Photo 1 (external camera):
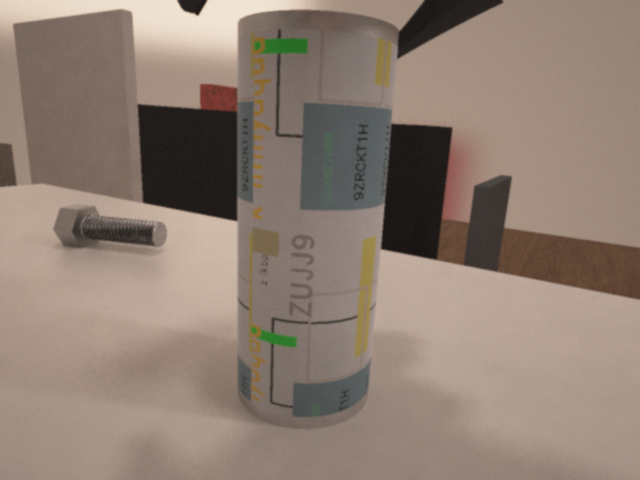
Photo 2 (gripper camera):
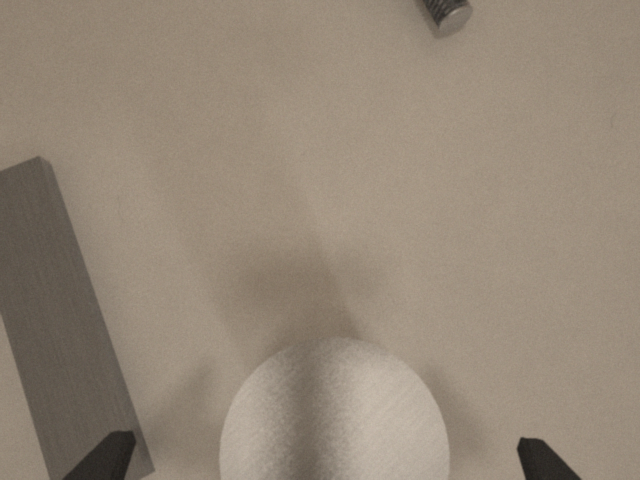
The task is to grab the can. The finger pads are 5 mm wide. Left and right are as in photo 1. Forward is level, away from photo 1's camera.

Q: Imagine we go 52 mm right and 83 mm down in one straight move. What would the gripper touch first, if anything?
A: Nothing
